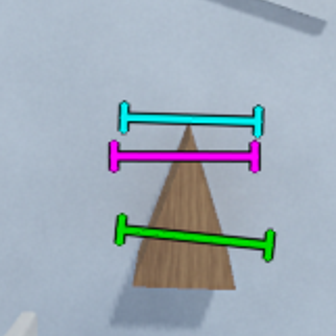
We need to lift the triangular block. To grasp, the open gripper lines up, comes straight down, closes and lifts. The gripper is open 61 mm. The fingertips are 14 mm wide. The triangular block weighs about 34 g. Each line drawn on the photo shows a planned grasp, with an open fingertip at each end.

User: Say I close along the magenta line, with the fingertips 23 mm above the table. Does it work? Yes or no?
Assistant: Yes
